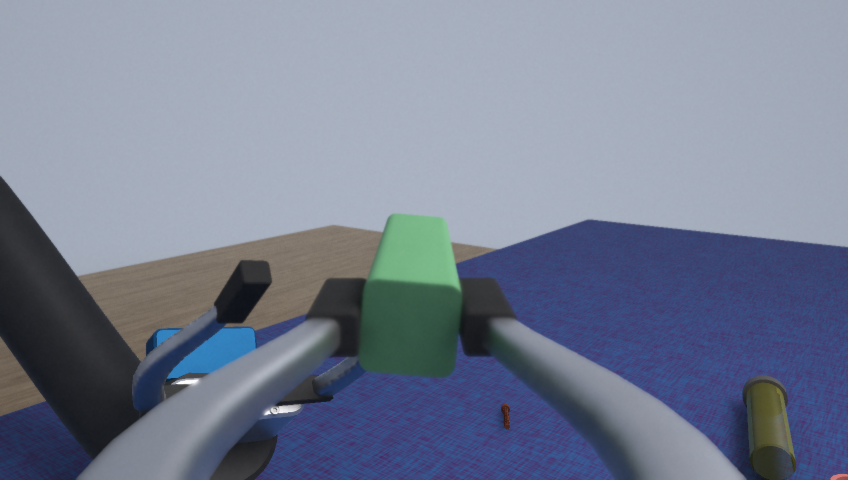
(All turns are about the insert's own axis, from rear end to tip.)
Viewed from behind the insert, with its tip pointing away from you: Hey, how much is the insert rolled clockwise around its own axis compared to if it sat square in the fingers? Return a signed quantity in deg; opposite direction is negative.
+5
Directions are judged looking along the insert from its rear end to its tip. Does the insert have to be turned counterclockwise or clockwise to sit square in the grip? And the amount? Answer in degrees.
Counterclockwise, 5°
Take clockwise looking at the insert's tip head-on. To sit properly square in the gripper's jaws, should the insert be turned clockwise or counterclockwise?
Clockwise
